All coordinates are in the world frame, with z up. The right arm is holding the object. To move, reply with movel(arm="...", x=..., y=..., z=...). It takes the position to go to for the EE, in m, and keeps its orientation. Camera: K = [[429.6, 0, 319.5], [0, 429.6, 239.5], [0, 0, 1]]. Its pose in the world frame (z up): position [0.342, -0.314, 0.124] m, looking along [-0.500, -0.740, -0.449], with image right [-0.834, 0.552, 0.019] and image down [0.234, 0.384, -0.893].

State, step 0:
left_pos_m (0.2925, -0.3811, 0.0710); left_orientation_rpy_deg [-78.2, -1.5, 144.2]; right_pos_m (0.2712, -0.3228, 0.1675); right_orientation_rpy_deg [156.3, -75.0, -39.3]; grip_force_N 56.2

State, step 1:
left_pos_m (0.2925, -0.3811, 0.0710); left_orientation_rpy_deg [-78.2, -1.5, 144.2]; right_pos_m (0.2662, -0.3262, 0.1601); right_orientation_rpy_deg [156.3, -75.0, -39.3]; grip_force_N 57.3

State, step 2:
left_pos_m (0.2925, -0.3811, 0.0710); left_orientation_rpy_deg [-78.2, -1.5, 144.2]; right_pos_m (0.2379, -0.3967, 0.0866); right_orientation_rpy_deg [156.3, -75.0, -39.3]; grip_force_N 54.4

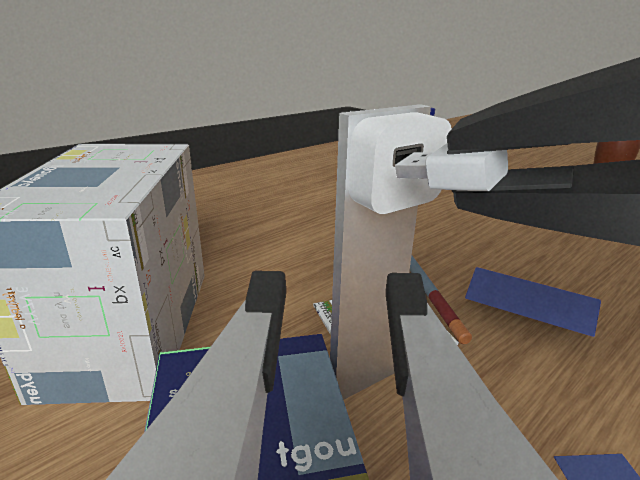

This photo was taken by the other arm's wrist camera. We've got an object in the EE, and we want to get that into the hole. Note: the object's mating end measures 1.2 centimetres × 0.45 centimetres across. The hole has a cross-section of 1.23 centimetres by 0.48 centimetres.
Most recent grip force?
54.4 N

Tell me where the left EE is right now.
(0.2925, -0.3811, 0.0710)
